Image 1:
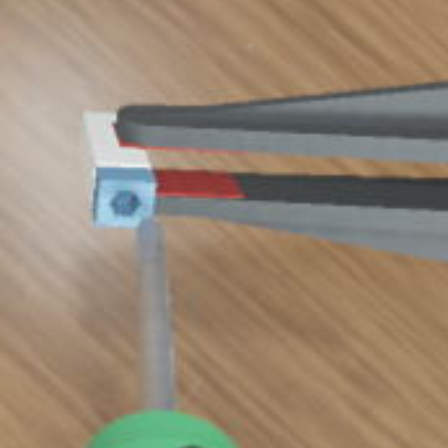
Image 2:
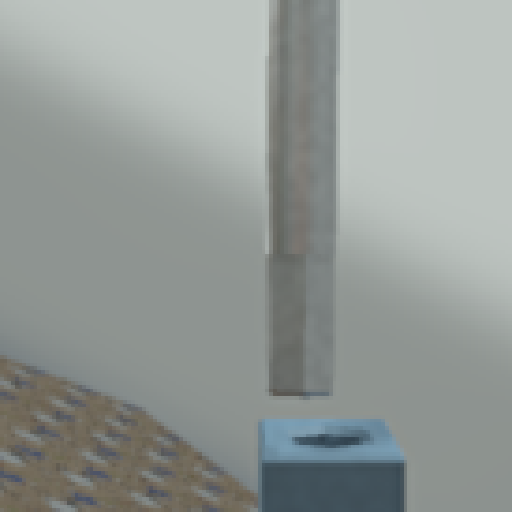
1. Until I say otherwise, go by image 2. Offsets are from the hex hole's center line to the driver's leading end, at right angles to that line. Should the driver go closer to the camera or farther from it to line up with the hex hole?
Farther
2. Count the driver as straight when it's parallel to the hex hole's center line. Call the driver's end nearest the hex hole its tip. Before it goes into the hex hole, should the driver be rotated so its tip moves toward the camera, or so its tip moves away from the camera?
It should be rotated so its tip moves away from the camera.
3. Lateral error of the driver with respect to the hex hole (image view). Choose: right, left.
Left
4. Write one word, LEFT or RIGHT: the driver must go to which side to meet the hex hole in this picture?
RIGHT
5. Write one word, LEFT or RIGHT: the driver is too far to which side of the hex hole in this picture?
LEFT
